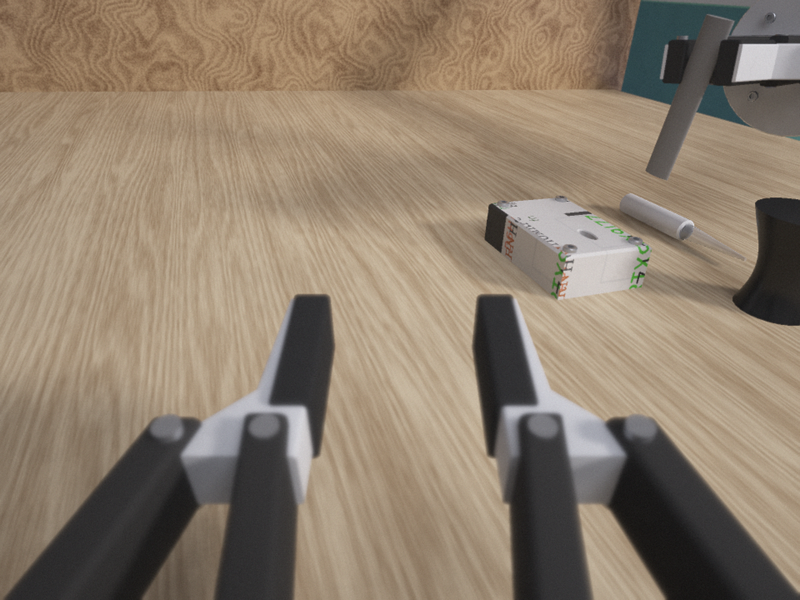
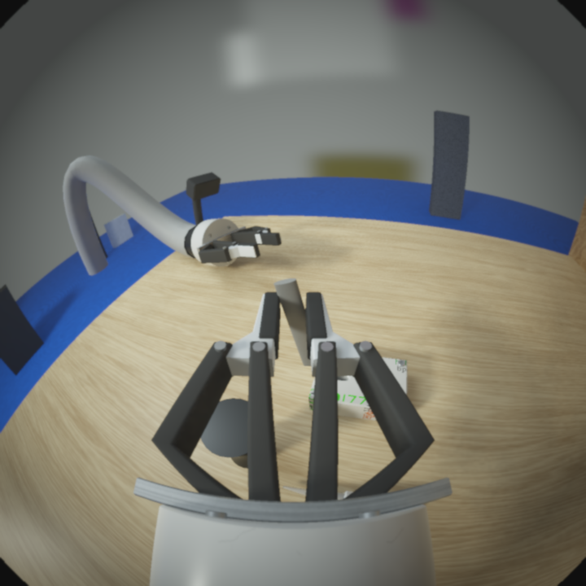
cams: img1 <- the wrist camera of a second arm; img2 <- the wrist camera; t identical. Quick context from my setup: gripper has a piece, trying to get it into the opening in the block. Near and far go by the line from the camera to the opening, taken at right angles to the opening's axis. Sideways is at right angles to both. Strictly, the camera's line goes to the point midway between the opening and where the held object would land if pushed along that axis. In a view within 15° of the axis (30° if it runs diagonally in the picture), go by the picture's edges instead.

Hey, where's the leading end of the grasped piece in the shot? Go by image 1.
(656, 175)
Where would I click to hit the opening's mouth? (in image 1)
(587, 234)
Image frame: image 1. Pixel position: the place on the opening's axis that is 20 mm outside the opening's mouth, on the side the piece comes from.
(596, 193)
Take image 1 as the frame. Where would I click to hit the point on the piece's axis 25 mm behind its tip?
(679, 117)
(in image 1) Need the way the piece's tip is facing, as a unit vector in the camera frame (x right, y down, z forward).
[-0.12, 0.80, 0.58]
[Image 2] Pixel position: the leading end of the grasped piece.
(311, 363)
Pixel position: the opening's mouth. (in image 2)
(341, 377)
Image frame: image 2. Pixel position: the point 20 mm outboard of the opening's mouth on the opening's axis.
(342, 361)
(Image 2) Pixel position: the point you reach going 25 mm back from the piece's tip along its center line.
(302, 336)
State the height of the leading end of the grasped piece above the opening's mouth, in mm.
32.7 mm
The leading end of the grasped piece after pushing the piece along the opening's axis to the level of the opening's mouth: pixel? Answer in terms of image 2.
(313, 390)
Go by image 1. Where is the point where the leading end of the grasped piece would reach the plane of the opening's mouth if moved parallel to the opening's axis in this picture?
(637, 245)
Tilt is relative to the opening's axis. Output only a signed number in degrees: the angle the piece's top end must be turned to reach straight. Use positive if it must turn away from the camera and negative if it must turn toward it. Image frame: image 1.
5
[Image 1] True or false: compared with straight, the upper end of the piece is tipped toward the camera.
True
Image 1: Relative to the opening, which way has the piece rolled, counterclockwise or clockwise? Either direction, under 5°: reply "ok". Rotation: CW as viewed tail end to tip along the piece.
counterclockwise
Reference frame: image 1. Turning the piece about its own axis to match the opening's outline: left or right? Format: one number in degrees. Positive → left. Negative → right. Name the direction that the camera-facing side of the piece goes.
+18
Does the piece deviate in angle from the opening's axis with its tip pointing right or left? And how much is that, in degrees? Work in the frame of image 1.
left, 7°
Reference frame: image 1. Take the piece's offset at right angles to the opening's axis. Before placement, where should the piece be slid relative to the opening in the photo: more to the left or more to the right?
It should be slid more to the left.
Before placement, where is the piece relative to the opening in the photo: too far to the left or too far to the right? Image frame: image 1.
It's too far to the right.
